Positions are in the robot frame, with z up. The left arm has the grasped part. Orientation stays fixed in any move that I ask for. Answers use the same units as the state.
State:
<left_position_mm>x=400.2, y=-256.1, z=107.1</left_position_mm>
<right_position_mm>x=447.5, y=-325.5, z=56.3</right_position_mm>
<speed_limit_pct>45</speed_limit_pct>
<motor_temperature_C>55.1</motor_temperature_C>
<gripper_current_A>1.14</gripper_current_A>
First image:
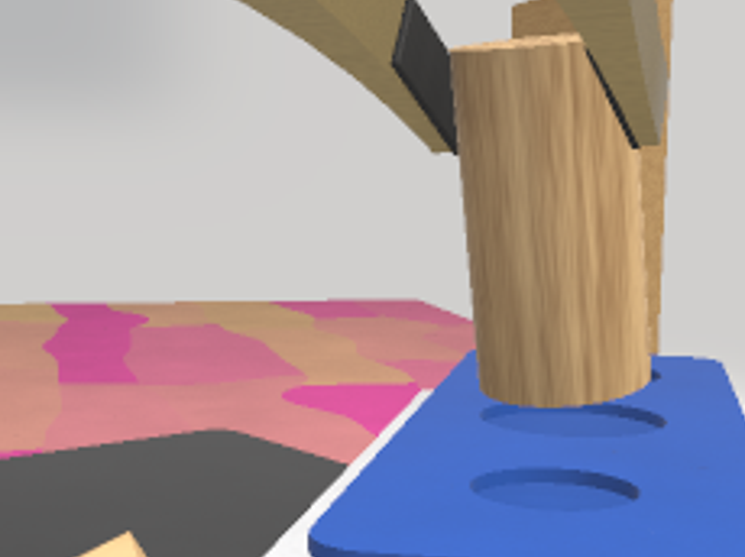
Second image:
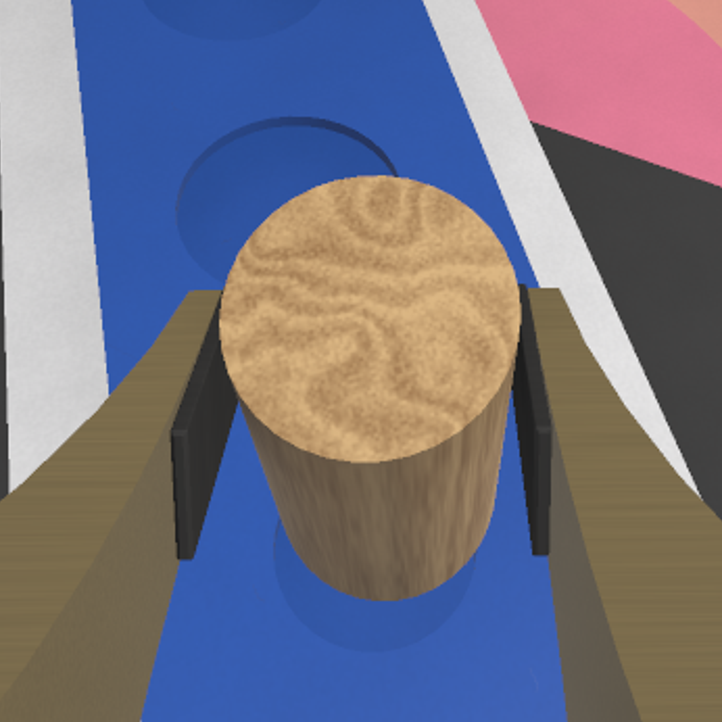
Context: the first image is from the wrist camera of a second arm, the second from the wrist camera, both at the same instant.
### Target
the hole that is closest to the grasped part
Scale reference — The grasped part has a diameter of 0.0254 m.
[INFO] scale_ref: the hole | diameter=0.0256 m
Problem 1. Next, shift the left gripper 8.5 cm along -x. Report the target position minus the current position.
x=-85.0, y=0.0, z=0.0
